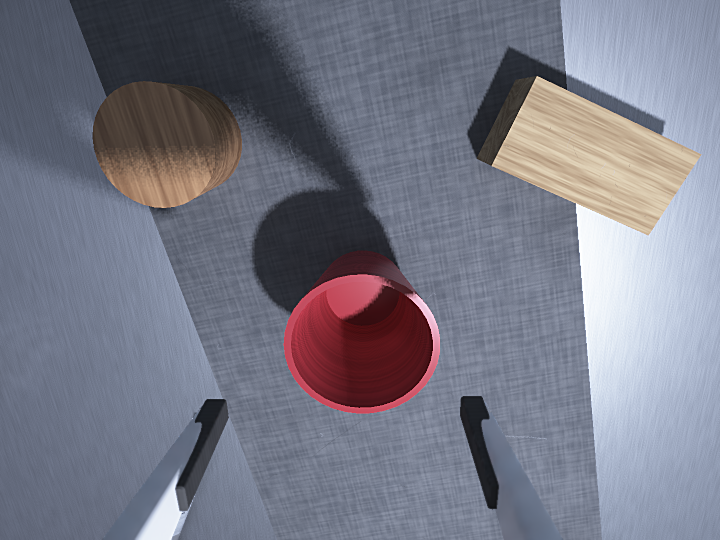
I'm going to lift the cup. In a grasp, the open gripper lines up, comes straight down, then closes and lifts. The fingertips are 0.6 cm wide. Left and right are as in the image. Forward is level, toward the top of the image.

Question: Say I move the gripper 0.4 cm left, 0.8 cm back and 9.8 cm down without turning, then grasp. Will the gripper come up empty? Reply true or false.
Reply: true
